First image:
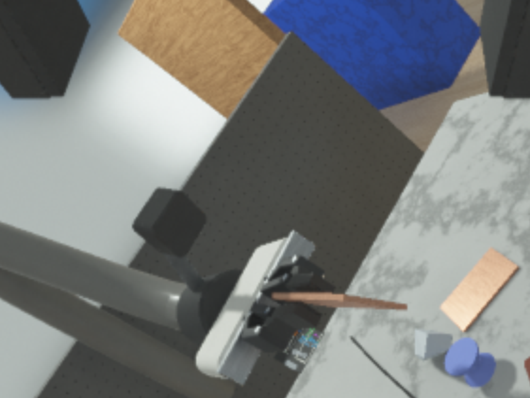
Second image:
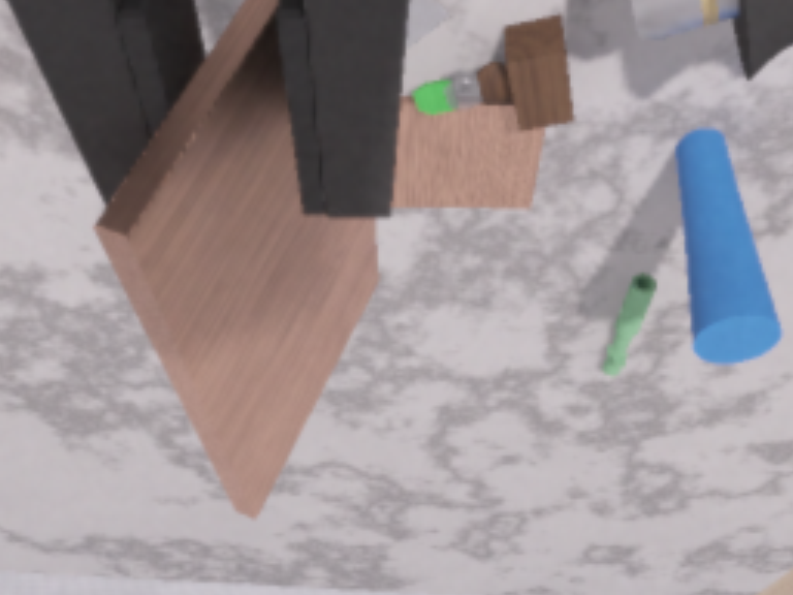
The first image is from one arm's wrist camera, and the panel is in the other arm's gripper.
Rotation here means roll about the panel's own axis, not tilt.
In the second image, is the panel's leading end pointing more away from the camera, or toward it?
away

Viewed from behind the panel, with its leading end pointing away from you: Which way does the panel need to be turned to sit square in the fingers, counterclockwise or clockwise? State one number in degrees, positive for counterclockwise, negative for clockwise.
+23
